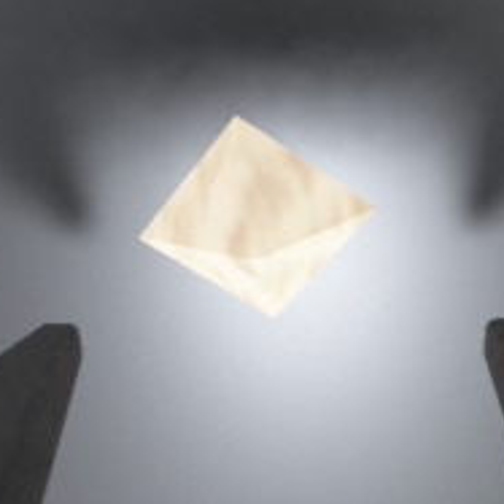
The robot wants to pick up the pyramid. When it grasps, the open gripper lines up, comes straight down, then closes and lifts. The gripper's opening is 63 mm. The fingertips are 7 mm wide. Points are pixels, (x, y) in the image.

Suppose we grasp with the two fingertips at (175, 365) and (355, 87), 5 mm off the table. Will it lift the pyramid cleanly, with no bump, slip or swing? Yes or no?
No
